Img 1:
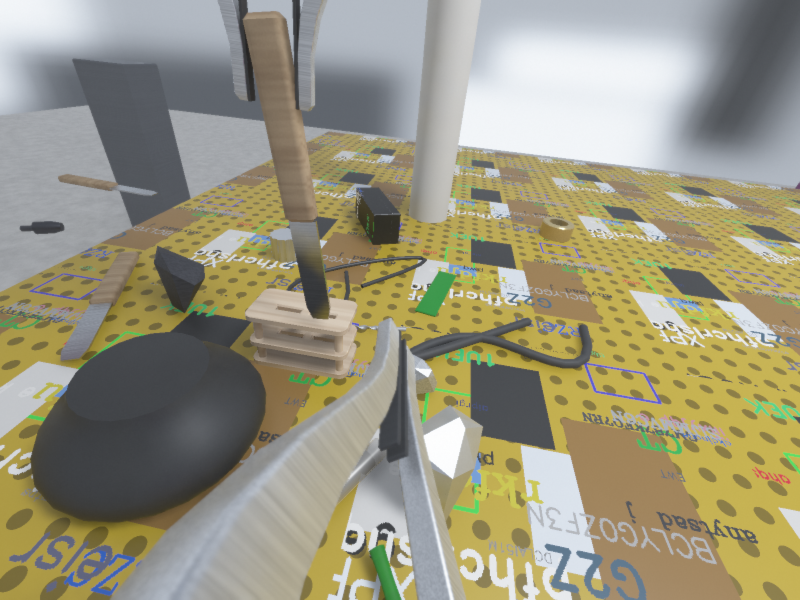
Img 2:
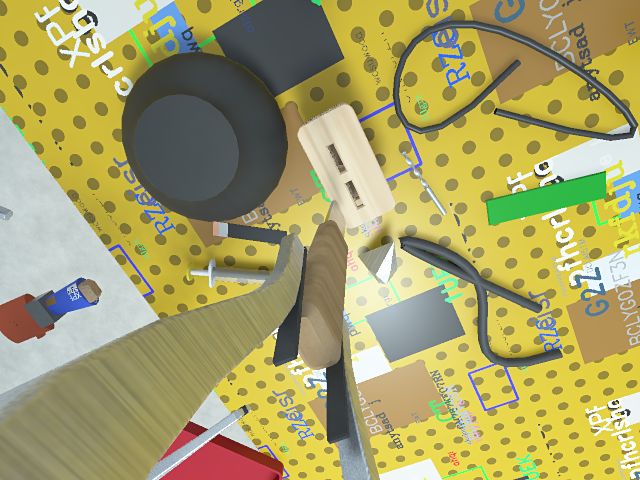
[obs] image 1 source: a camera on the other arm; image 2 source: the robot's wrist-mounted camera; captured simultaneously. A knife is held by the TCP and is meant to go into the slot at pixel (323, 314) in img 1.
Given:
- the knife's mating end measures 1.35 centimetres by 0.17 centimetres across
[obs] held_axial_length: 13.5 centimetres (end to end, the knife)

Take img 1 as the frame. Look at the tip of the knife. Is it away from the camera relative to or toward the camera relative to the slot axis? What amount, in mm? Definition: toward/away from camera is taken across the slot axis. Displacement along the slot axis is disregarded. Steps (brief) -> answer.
Img 1: tip at [320, 318], slot at [323, 314]
Img 2: tip at [339, 209], slot at [354, 194]
Let g be the gap along the axis, d the offset away from img 1's camera, and s the offset to the right in img 1
s ≈ -1.4 mm
In img 1 it looks -2.4 mm out along the axis: 0.8 g + 0.6 d = -2.4
In img 2 it looks -9.4 mm across the axis (right is positive): 0.82 d + 0.58 s = -9.4
Solving: g = 4.9 mm, d = -10.5 mm
Answer: Toward, 10.5 mm
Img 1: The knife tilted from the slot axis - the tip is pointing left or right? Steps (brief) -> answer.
Tip at [320, 318]
50 mm back along its center line: [305, 236]
If it were straight, that would be at [316, 237]
The difference has a component of 11.2 px left
At about 2.12 px/mm, that's 11.2 / 2.12 = 5.3 mm
Its back end leans asin(5.3 / 50) = 6° that way, so its tip points right
Answer: Right
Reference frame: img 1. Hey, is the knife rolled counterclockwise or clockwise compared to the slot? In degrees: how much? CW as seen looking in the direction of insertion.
Clockwise, 1°
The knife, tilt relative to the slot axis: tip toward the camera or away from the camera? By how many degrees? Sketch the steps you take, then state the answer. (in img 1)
Tip at [320, 318]
50 mm back along its center line: [305, 236]
If it were straight, that would be at [316, 237]
The difference has a component of 1.4 px away from the camera
At about 0.88 px/mm, that's 1.4 / 0.88 = 1.6 mm
Its back end leans asin(1.6 / 50) = 2° that way, so its tip points toward the camera
Answer: Toward, 2°
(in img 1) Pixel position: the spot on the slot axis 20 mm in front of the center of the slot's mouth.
[321, 285]
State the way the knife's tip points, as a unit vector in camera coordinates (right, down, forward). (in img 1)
[0.03, 0.83, 0.56]
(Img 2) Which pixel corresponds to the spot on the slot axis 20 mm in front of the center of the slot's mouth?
[356, 204]
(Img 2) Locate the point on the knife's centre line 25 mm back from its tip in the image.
[337, 219]
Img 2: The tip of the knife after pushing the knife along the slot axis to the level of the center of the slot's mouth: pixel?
[339, 206]
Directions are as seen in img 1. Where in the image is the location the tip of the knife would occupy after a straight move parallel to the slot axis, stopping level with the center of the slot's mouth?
[321, 325]
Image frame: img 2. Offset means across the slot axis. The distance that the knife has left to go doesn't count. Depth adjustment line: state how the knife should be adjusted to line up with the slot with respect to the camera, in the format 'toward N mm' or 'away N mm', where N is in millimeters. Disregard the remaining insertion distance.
toward 5.7 mm
